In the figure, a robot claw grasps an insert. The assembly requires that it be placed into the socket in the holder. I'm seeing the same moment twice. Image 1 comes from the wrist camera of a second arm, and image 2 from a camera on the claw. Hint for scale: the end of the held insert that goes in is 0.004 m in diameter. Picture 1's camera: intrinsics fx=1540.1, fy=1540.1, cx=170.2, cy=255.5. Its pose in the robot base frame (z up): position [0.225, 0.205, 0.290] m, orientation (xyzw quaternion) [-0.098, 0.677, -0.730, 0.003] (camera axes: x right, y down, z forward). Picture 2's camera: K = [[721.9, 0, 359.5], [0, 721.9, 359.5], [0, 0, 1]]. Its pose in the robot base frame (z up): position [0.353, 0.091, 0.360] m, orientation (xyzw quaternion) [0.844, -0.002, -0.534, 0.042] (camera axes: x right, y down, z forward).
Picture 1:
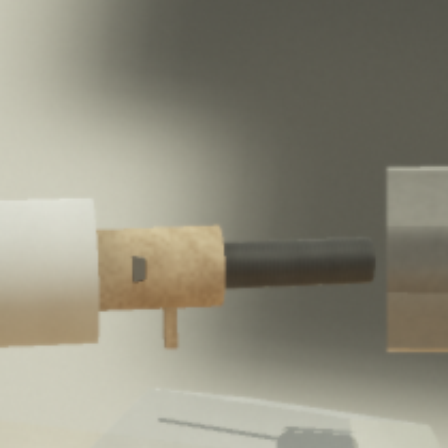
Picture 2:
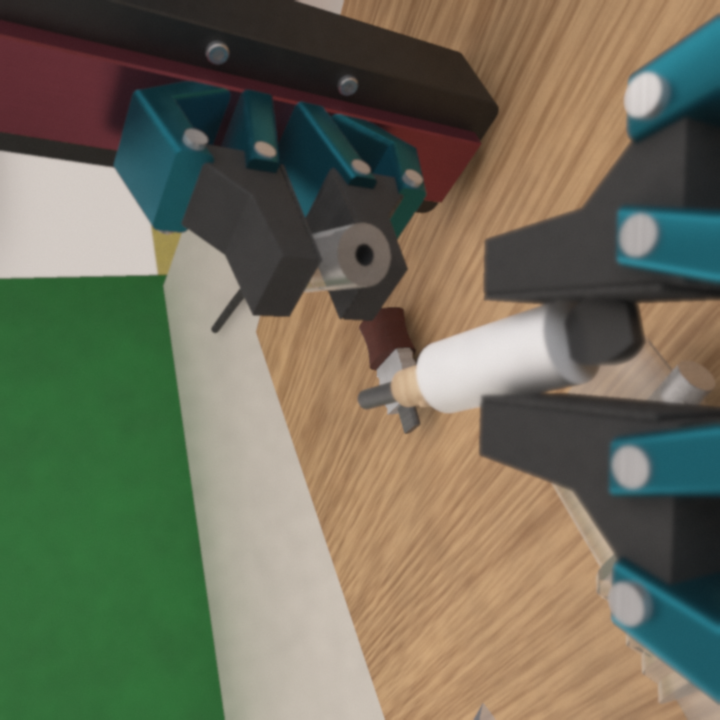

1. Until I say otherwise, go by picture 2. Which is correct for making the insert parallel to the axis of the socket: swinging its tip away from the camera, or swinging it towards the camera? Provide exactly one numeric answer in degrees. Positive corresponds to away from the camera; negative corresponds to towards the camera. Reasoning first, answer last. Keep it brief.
If it were straight, the insert would be seen about 34° from end-on
It's seen about 36° from end-on
Its tail end leans 36 - 34 = 2° away from the camera, so its tip points towards the camera
Answer: 2
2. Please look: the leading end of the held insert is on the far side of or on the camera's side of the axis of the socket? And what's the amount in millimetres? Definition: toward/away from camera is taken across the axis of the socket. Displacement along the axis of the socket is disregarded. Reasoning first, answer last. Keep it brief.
Picture 2: tip at (365, 399), socket at (364, 254)
Picture 1: tip at (369, 260), socket at (386, 259)
Let g be the gap along the axis, d the offset away from picture 2's camera, and s the offset downward in picture 2
s ≈ 28.1 mm
In picture 2 it looks -4.2 mm out along the axis: 0.55 g + 0.82 d - 0.15 s = -4.2
In picture 1 it looks 1.4 mm out along the axis: 1.0 g = 1.4
Solving: g = 1.4 mm, d = -0.9 mm
Answer: Camera's side, 0.9 mm
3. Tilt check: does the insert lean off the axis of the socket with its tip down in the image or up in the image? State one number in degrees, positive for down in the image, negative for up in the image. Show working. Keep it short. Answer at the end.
Tip at (365, 399)
50 mm back along its center line: (571, 341)
If it were straight, that would be at (567, 428)
The difference has a component of 85.8 px up in the image
At about 7.27 px/mm, that's 85.8 / 7.27 = 11.8 mm
Its tail end leans asin(11.8 / 50) = 14° that way, so its tip points down in the image
Answer: 14
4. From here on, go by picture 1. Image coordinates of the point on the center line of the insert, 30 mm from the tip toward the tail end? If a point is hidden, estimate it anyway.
(15, 273)
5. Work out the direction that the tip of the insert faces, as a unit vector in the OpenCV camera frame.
[0.99, -0.04, 0.10]
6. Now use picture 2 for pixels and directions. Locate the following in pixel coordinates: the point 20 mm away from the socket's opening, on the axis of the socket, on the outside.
(428, 244)
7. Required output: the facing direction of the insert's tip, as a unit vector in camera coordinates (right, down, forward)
[-0.56, 0.21, 0.80]
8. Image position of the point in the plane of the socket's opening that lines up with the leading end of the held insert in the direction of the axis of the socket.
(361, 399)
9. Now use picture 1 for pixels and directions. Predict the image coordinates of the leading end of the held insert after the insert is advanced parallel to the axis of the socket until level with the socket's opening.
(386, 260)
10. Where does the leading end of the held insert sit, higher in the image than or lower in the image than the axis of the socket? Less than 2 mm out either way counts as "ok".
ok
